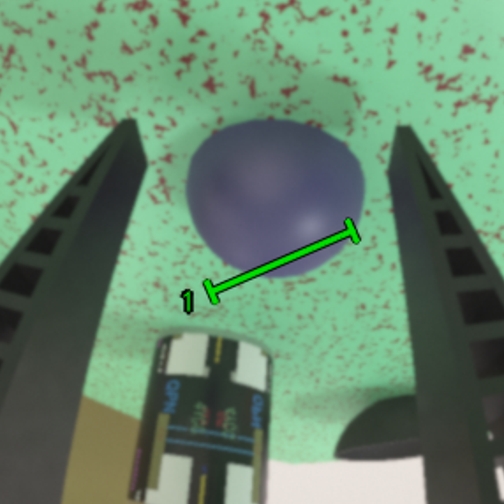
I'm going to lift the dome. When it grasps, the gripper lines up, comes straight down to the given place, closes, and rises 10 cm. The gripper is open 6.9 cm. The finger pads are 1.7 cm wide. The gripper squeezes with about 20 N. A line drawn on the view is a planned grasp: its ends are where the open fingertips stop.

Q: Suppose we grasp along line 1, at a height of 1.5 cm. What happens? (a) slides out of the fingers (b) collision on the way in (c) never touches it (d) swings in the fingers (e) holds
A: b
